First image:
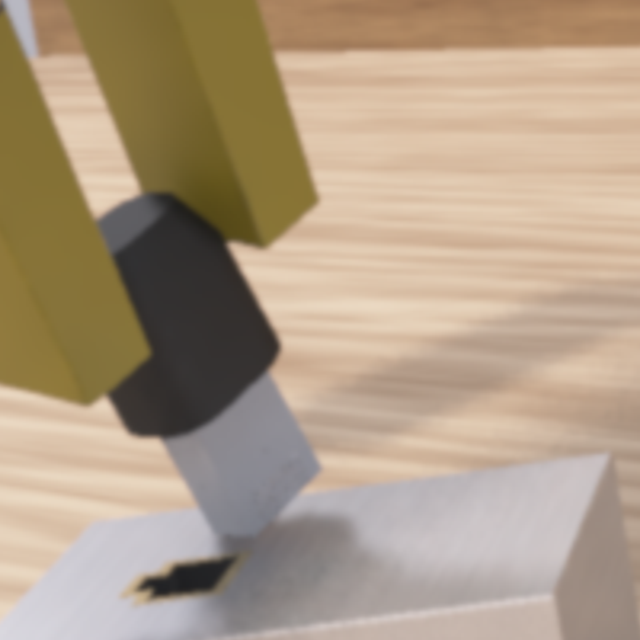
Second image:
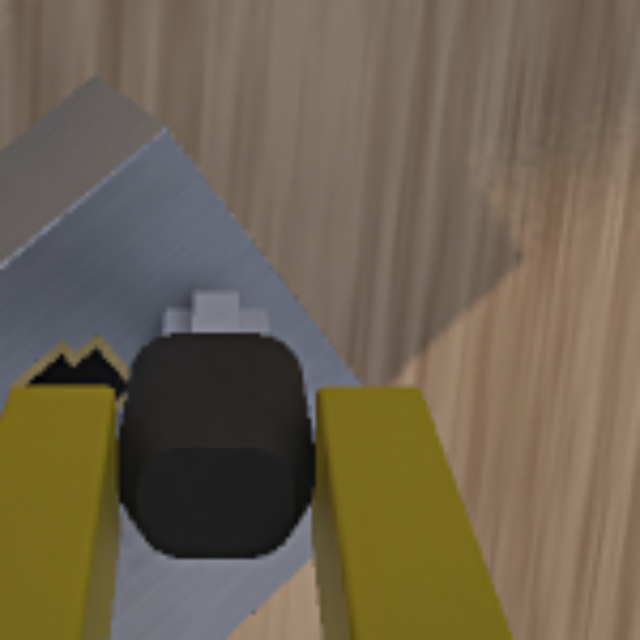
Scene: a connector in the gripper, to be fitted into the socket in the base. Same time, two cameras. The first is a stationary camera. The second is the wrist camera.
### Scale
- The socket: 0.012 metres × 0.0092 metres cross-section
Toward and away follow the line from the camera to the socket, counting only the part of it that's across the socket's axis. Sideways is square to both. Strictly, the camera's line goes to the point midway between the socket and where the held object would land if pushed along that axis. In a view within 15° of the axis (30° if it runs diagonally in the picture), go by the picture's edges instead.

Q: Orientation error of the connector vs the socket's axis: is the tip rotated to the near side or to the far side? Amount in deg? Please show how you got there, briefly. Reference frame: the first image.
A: If it were straight, the connector would be seen about 76° from end-on
It's seen about 65° from end-on
Its rear end leans 76 - 65 = 11° to the near side, so its tip points to the far side
=> 11° to the far side
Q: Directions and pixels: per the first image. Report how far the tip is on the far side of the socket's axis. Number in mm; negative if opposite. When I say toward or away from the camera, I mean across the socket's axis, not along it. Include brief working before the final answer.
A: The first image: tip at (269, 502), socket at (193, 578)
The second image: tip at (216, 336), socket at (73, 402)
Let g be the gap along the axis, d the offset away from the first image's camera, and s the offset to the right in the first image
s ≈ 9.0 mm
In the first image it looks 6.2 mm out along the axis: 0.96 g + 0.27 d = 6.2
In the second image it looks 17.7 mm across the axis (right is positive): 0.88 d + 0.48 s = 17.7
Solving: g = 2.2 mm, d = 15.2 mm
=> 15.2
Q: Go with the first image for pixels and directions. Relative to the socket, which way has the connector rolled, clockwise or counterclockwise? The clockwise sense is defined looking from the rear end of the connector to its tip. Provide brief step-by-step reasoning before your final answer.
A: Across its tip, its midline runs from (234, 537) to (303, 469)
Matched to the socket, that would run from (262, 532) to (276, 474)
So it's rolled about 36° clockwise
=> clockwise
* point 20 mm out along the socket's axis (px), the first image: (159, 389)
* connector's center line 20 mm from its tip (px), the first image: (185, 352)
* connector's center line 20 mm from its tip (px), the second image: (216, 416)
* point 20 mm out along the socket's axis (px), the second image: (121, 494)
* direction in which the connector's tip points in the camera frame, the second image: [0.00, -0.19, 0.98]
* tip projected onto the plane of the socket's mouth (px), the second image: (209, 329)
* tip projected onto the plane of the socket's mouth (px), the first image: (273, 522)
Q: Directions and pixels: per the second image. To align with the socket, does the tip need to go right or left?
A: left
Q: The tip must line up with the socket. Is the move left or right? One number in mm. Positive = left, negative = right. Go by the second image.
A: 17.5
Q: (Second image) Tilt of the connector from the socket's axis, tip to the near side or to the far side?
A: far side
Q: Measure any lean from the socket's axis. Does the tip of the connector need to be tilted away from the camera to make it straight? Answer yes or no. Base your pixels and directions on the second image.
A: no
